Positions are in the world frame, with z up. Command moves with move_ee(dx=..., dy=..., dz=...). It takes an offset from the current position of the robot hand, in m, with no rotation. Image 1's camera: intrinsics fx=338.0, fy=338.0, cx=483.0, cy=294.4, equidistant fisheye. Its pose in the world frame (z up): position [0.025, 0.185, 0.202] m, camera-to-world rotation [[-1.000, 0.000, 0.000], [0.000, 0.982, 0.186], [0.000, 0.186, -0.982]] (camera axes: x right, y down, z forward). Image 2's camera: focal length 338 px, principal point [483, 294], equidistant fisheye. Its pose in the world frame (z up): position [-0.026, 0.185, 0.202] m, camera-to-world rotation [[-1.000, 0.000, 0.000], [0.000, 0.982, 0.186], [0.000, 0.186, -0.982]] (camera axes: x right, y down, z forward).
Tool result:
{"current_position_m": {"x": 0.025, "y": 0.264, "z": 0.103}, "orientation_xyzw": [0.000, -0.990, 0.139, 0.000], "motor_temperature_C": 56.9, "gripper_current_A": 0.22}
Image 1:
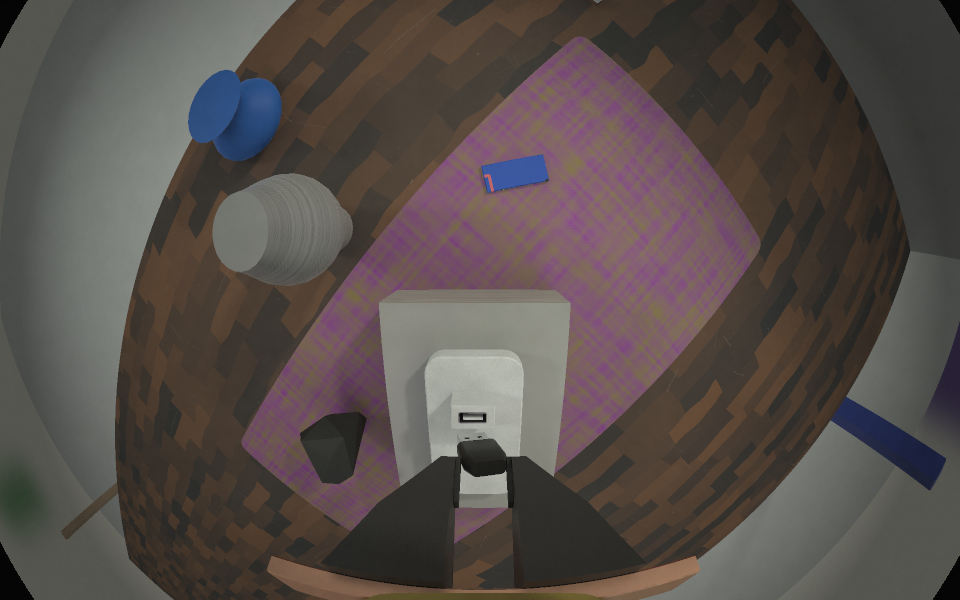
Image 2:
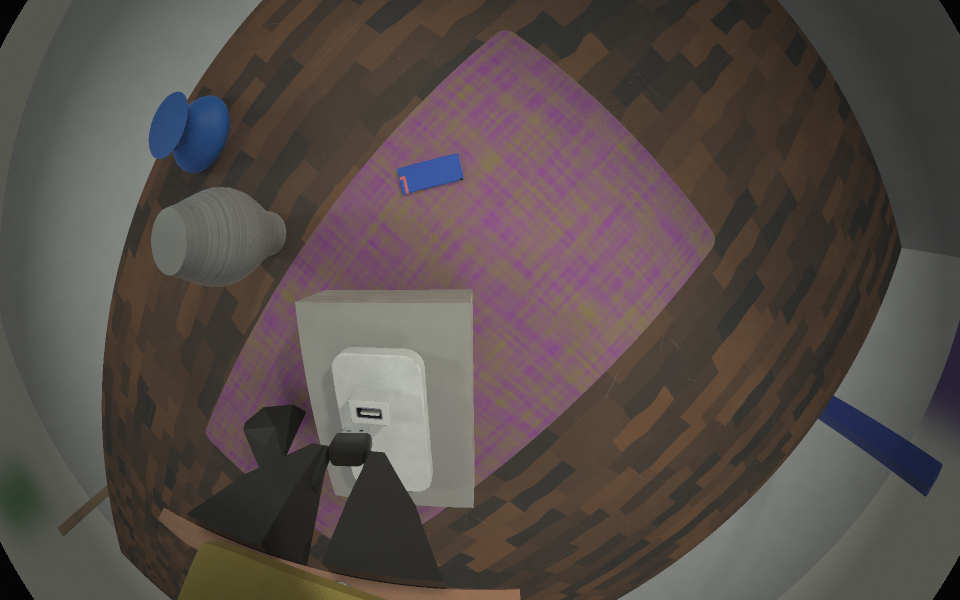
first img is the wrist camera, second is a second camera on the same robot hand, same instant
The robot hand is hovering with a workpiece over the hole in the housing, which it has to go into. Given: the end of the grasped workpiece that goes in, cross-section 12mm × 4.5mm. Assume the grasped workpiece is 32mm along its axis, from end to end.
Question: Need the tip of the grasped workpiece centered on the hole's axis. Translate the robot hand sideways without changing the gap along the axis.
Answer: move_ee(dx=0.000, dy=0.000, dz=0.000)

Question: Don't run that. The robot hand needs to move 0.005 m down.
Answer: move_ee(dx=0.000, dy=0.000, dz=-0.005)
